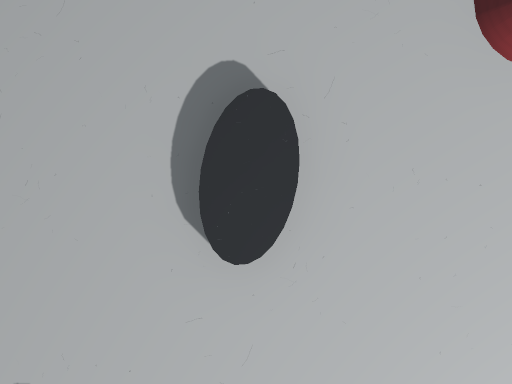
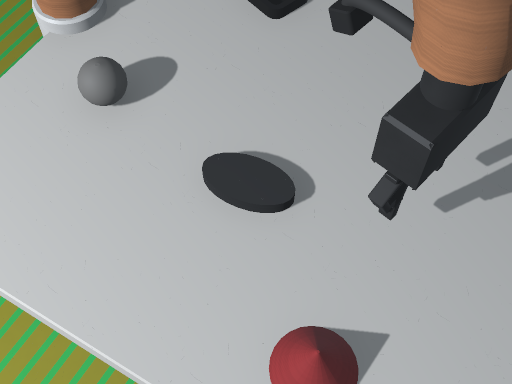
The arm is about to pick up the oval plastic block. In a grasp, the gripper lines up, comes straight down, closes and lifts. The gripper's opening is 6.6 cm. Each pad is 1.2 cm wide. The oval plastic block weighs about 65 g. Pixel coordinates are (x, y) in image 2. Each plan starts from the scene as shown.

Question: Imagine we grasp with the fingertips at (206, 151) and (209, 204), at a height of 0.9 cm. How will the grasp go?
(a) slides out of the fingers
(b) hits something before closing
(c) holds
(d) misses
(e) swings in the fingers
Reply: a

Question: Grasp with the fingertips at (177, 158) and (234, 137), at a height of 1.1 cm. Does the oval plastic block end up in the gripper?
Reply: No.

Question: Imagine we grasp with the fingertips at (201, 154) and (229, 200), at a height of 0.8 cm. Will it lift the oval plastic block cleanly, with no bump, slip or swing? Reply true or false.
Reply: false
